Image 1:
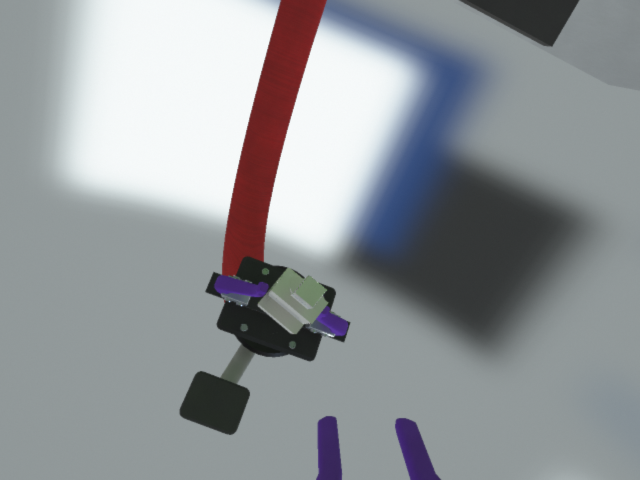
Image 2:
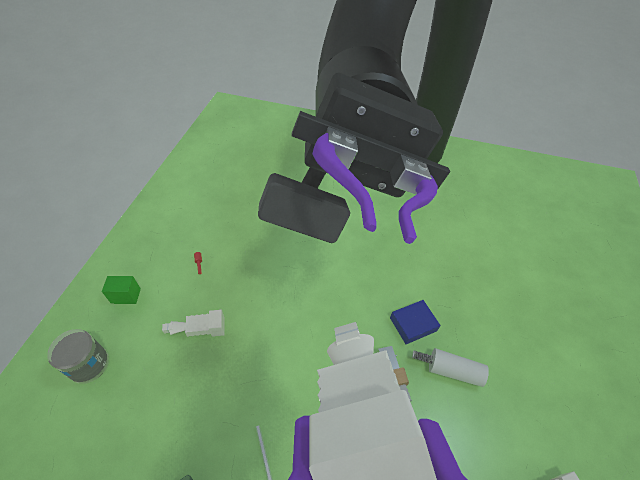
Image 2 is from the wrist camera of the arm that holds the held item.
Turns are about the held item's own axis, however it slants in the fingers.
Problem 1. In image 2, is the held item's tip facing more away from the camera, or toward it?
away
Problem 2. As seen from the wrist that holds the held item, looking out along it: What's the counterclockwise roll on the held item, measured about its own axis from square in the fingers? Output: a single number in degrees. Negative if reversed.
19
